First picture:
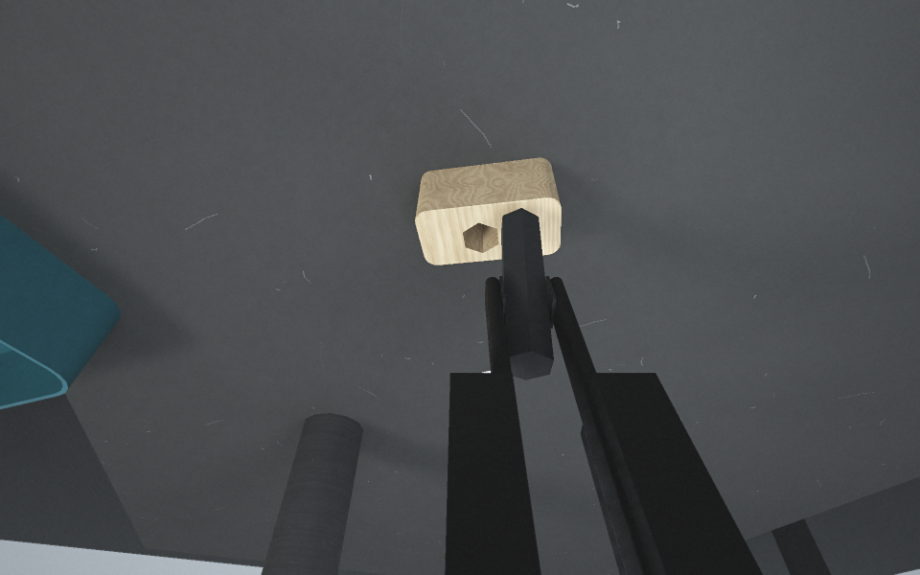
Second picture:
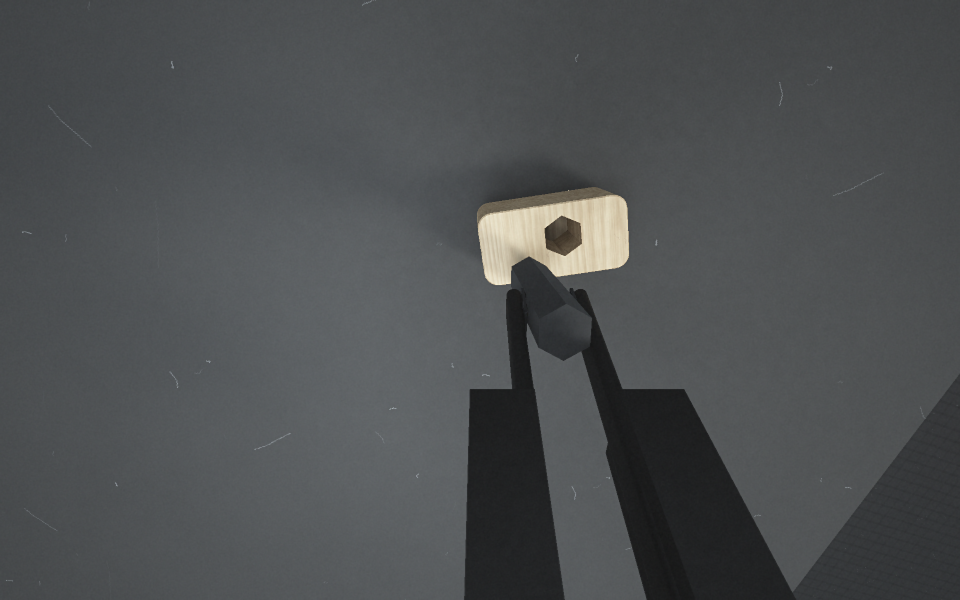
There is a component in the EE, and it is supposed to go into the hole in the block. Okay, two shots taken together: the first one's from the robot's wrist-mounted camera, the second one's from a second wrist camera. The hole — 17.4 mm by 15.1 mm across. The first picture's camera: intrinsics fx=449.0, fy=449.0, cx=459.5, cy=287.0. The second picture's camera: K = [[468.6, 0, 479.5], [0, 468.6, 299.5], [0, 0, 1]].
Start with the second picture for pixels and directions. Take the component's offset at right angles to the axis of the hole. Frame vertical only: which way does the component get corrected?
Toward the top
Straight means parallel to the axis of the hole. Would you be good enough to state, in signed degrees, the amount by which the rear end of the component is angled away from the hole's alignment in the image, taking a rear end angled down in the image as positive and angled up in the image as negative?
-3°
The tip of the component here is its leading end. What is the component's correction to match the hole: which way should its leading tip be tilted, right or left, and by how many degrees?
Right, 2 degrees
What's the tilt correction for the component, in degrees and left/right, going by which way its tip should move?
2° right
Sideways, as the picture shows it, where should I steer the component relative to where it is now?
Further right
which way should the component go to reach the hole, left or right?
right
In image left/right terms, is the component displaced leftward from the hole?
Yes
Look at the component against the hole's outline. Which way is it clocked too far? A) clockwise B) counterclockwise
A
